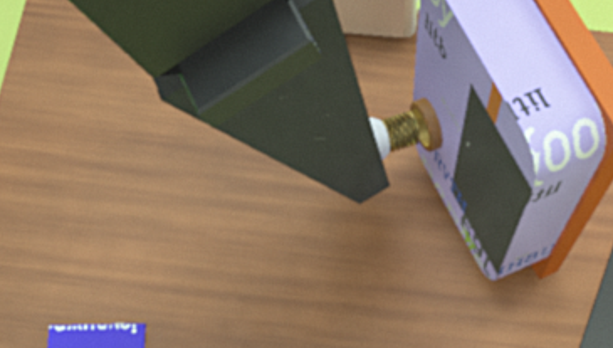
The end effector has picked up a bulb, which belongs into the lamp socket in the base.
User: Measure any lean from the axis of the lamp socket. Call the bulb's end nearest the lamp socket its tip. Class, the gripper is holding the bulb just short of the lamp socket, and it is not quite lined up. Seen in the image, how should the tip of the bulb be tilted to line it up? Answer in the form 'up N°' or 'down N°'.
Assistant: up 4.7°
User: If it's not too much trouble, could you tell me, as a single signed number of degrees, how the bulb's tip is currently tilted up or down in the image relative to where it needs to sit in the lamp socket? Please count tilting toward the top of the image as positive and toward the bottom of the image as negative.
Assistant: -4.7°
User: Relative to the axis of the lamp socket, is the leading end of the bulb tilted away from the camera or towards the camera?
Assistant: Away
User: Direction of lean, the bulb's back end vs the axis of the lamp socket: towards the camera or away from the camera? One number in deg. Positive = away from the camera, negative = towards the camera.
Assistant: -4.7
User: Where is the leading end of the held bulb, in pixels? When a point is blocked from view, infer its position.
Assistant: (413, 127)
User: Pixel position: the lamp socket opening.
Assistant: (420, 127)
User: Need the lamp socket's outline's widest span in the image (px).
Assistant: 40 px
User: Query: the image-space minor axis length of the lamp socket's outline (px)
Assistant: 11 px
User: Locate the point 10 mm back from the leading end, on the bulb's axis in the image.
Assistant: (387, 135)
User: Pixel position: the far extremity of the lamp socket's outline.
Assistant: (415, 129)
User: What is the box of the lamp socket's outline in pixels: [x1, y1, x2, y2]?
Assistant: [412, 108, 429, 146]
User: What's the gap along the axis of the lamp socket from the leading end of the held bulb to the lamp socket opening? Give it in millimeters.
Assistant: 1.7 mm
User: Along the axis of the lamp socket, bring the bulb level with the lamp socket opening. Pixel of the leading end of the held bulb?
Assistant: (417, 126)
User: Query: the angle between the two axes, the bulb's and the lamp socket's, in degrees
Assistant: 6.6°
